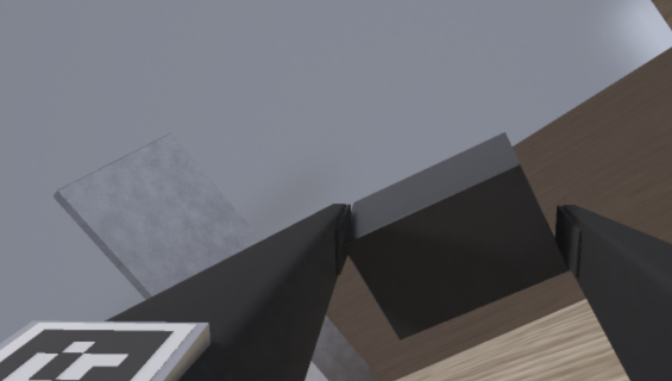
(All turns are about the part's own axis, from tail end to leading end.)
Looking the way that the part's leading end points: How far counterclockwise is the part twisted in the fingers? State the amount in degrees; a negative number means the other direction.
27
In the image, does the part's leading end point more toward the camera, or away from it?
away
